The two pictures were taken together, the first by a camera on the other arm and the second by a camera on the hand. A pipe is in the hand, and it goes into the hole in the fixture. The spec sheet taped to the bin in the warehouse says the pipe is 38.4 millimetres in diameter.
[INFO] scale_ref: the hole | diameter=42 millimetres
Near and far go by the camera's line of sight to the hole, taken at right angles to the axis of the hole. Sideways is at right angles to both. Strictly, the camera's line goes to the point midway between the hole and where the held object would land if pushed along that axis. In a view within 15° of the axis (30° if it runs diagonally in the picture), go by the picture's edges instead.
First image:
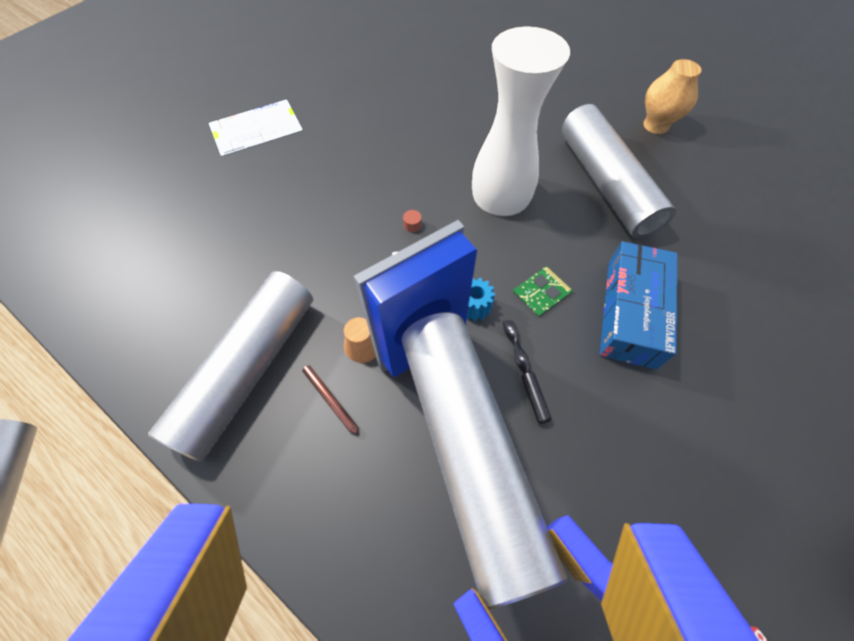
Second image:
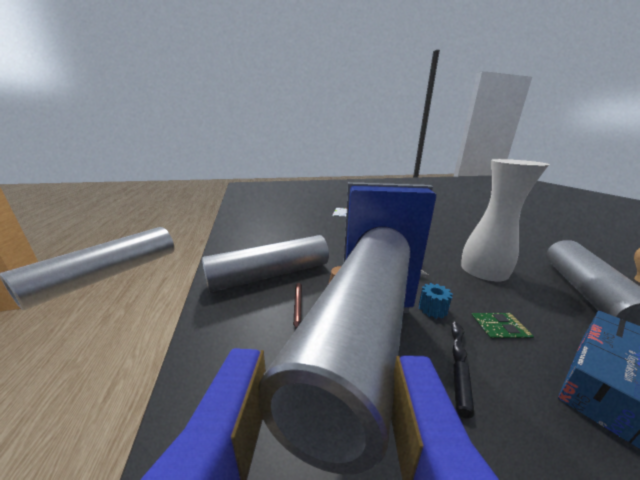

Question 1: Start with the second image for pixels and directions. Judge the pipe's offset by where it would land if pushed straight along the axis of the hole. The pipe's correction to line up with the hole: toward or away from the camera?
Away
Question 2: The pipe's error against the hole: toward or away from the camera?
Toward
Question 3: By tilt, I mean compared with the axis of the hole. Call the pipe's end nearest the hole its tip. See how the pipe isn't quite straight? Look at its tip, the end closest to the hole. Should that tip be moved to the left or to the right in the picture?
Left
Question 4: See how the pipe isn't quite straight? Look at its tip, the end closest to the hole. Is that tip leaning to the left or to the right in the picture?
Right
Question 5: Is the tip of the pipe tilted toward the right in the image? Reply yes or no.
yes
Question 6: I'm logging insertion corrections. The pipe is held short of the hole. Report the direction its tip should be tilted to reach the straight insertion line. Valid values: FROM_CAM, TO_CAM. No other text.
TO_CAM
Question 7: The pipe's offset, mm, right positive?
2 mm
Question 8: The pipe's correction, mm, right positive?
-2 mm
